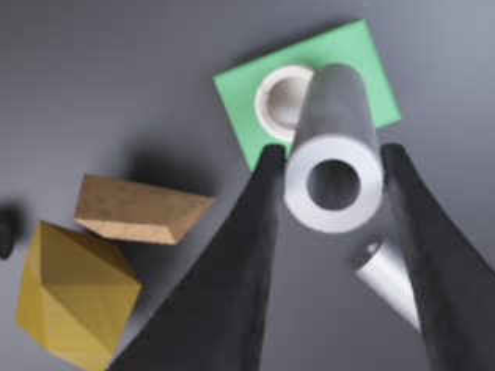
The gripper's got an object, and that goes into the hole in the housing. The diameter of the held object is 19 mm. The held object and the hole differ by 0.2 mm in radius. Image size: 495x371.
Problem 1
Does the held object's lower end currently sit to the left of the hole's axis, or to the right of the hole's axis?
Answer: Right

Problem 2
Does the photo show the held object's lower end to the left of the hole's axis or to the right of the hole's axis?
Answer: Right

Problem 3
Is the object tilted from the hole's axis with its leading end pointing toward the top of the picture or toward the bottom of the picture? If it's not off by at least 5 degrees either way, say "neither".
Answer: neither

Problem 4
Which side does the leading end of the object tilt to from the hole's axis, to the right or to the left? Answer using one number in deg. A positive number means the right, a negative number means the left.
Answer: 1.3

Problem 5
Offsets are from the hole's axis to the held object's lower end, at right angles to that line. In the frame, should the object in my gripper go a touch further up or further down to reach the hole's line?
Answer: down

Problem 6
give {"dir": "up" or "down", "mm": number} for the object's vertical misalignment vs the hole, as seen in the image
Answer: {"dir": "up", "mm": 6.6}
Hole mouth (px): [293, 104]
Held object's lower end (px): [336, 92]
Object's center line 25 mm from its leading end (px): [335, 108]
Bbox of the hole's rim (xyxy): [265, 76, 321, 131]
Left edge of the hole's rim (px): [265, 104]
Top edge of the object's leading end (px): [336, 62]
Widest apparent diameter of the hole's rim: 56 px
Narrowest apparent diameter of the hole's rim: 55 px
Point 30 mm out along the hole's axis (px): [288, 118]
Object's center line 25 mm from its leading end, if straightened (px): [337, 102]
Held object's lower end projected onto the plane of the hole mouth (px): [335, 85]
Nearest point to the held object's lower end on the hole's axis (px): [290, 112]
